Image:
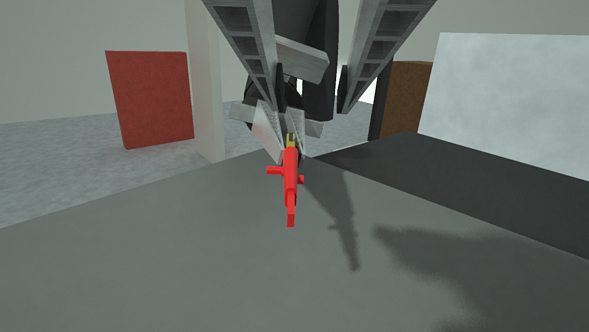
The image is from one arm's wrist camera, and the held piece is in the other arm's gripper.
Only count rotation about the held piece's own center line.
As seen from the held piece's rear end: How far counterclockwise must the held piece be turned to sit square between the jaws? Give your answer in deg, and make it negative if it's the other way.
13

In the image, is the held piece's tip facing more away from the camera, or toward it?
toward
